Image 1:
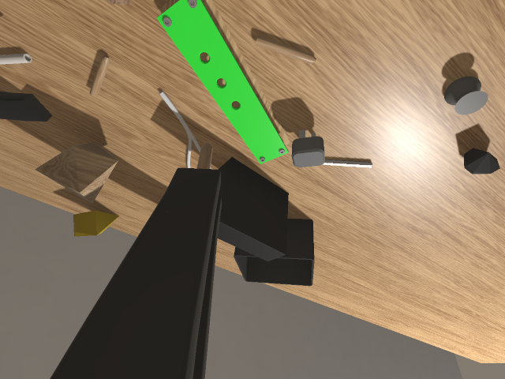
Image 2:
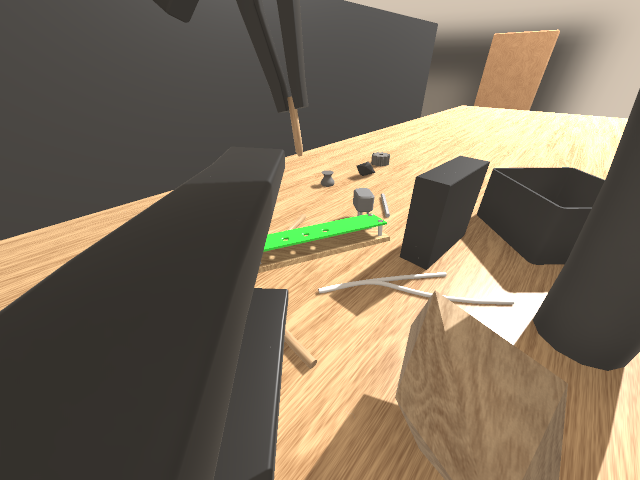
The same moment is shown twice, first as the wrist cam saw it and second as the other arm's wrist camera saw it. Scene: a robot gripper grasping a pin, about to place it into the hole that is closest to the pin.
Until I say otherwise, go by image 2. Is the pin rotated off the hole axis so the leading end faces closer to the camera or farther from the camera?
Closer
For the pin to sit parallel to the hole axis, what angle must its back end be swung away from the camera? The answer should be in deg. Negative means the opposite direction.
-3.5
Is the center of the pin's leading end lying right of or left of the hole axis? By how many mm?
Right, 1 mm
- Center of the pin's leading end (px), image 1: [207, 144]
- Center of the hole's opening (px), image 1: [221, 83]
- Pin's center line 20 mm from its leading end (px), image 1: [204, 163]
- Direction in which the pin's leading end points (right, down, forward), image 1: [-0.04, -0.67, 0.74]
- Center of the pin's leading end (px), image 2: [300, 156]
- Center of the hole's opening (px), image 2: [305, 234]
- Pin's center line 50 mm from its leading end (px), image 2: [291, 98]
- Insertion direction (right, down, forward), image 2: [0.05, 0.90, 0.44]
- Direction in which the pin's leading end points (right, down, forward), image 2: [0.13, 0.91, 0.39]
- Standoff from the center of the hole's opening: 84 mm
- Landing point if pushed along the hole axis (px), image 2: [306, 234]
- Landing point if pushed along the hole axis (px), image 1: [220, 84]
